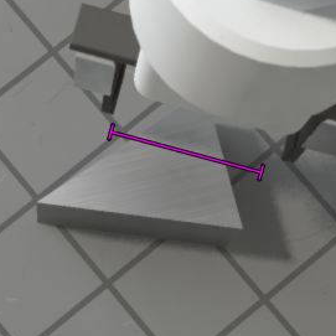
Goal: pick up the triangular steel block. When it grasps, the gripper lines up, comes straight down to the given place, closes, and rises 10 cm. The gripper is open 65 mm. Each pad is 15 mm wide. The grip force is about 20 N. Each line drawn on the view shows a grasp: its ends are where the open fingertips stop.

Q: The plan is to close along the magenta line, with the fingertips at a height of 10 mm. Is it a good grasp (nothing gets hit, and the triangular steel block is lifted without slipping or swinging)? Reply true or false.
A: false
